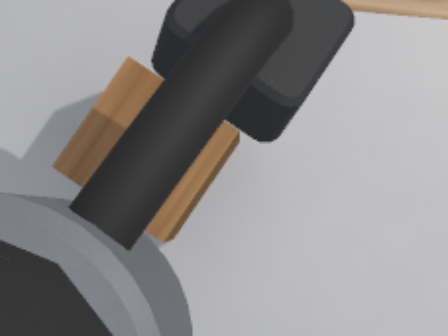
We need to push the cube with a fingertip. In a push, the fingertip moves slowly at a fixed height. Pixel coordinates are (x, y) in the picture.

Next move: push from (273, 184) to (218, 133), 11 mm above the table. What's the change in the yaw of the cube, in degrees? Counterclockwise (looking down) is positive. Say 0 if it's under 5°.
26
